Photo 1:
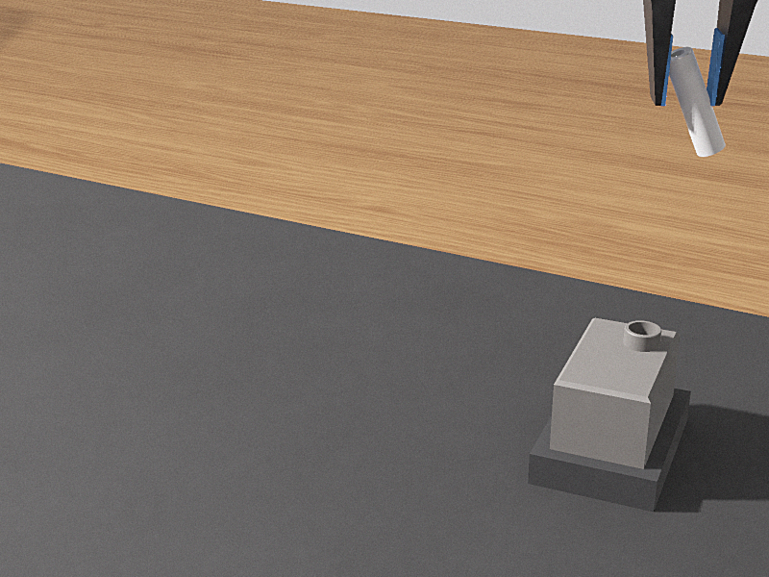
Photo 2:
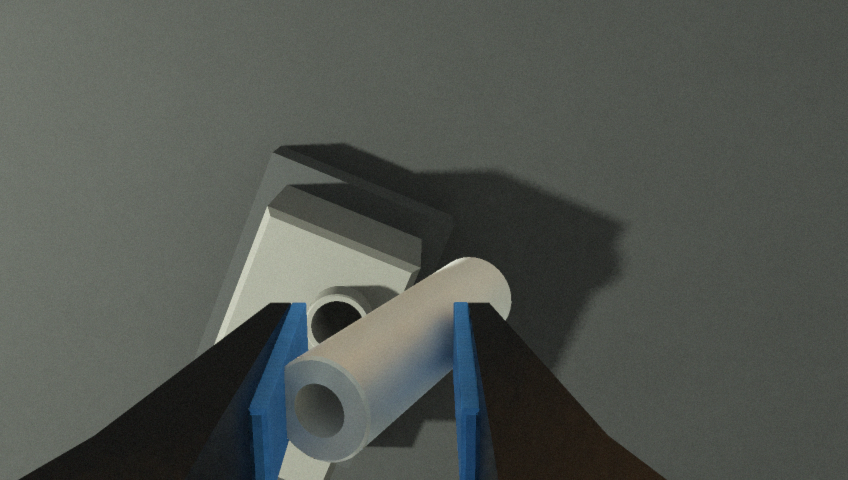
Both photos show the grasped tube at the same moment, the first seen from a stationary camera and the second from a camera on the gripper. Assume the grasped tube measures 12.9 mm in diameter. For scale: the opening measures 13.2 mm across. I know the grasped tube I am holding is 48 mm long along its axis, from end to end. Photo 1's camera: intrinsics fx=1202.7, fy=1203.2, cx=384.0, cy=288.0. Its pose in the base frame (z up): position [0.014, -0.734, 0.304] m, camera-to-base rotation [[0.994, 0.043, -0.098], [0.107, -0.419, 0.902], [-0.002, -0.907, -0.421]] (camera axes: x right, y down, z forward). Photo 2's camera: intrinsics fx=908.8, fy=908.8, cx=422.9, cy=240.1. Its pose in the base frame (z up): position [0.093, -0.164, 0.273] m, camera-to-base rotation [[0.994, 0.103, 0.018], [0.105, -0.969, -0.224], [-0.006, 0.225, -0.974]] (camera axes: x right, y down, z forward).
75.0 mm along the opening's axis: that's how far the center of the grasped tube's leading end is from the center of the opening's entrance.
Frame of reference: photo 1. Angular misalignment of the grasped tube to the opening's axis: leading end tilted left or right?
right
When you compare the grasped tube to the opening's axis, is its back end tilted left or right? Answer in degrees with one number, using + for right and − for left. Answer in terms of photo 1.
-23
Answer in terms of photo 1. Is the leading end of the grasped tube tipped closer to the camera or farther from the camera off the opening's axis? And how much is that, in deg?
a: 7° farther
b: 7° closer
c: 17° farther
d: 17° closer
a
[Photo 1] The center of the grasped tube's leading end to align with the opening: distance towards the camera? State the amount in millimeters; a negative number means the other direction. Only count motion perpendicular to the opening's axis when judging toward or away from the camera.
36.5
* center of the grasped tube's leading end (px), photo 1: [711, 149]
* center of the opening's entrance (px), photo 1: [643, 328]
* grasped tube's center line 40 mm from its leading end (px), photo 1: [683, 69]
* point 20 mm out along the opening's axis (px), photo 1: [647, 288]
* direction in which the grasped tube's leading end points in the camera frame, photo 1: [0.41, 0.82, 0.40]
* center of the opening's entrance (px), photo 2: [337, 326]
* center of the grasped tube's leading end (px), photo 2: [473, 296]
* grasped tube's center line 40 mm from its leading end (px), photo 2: [352, 386]
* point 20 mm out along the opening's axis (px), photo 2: [328, 354]
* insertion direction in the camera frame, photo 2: [0.01, -0.22, 0.97]
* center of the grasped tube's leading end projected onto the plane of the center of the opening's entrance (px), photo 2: [458, 207]
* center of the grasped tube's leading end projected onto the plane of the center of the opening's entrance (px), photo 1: [693, 299]
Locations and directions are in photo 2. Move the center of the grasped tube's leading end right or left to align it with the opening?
left
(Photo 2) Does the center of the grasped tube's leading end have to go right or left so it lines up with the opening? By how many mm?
left, 29.7 mm
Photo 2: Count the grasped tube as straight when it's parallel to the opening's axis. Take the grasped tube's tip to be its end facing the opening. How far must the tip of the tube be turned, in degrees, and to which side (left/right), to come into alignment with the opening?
24 degrees, left
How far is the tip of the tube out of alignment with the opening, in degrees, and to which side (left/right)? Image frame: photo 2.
24 degrees, right
